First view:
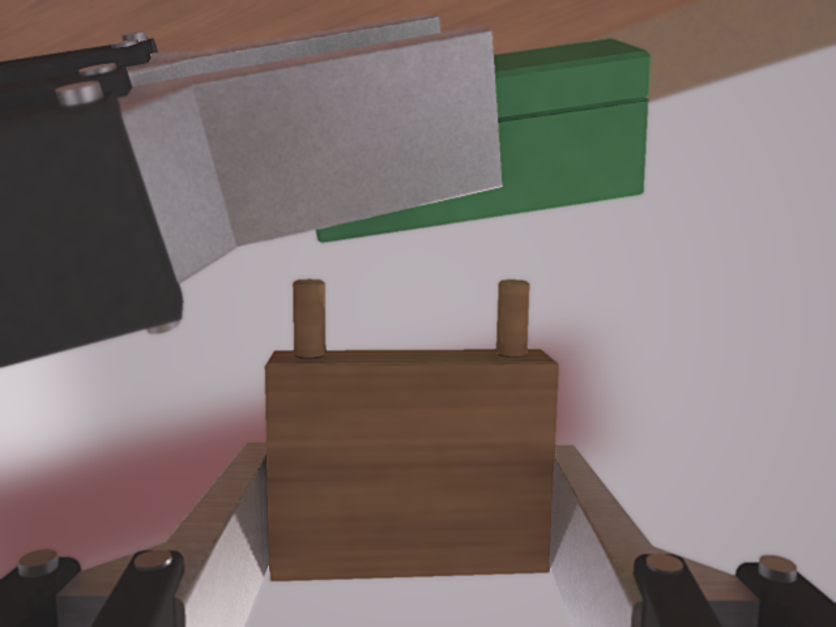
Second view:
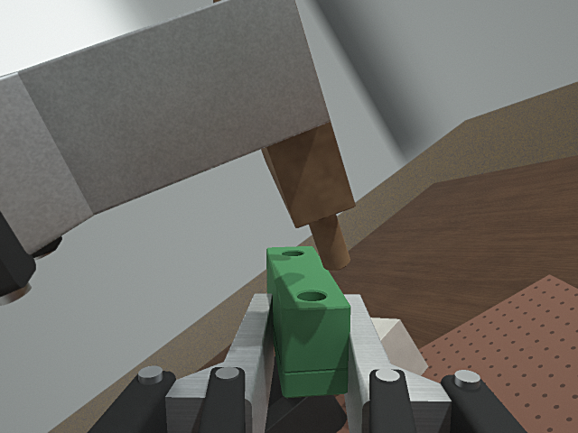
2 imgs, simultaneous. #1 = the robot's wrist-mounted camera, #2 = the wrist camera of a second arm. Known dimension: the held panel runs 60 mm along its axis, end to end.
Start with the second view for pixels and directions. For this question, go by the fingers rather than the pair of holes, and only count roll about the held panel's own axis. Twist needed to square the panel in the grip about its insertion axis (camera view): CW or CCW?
CCW
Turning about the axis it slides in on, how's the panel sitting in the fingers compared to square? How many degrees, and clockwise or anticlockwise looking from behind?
4 degrees clockwise
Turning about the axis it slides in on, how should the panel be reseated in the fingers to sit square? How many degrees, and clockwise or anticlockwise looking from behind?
4 degrees anticlockwise
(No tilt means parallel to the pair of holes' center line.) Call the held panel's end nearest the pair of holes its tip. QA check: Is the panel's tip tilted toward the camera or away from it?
The tip is tilted 12° away from the camera.
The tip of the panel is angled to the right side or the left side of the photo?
It is angled to the right side.
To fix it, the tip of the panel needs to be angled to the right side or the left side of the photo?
It needs to be angled to the left side.
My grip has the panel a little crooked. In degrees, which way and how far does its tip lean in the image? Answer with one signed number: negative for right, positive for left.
-18°
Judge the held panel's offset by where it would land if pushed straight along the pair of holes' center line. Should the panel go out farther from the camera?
Yes
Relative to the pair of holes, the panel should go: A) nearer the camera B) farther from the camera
B
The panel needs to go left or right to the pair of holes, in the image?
Left
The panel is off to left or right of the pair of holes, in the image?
Right
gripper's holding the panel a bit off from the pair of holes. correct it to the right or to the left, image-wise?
to the left
